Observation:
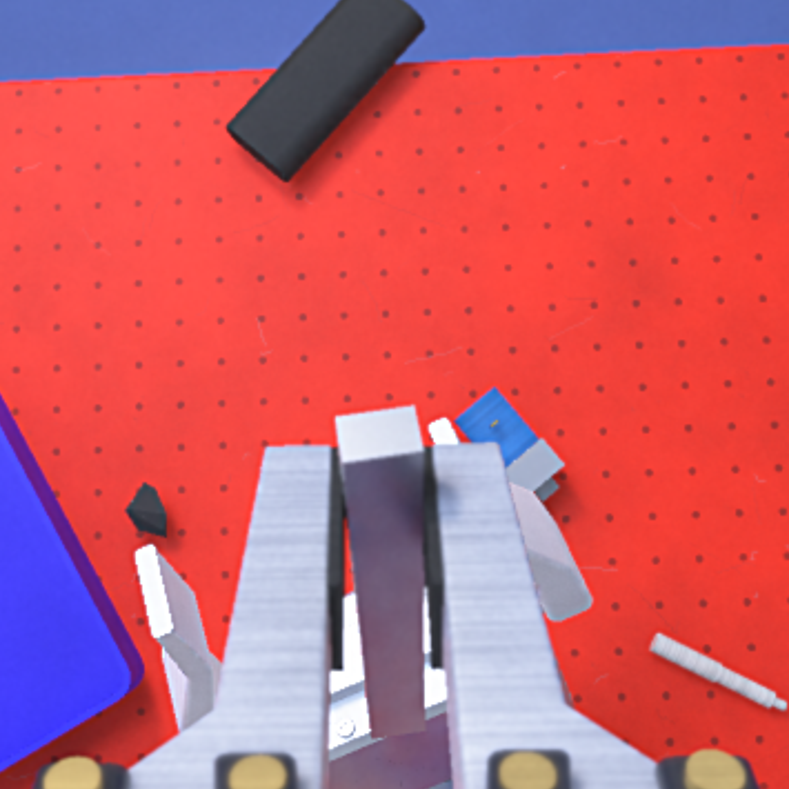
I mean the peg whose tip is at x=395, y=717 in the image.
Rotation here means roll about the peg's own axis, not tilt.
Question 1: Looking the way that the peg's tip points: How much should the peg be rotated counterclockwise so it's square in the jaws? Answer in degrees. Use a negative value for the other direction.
-8
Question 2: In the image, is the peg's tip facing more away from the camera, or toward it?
Away
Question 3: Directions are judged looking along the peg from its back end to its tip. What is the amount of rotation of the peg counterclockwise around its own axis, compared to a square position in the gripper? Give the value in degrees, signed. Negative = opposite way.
8
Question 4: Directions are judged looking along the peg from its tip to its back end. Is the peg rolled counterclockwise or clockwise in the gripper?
Clockwise
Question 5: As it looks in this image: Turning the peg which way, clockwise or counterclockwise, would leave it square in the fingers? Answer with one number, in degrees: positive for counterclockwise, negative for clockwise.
-8
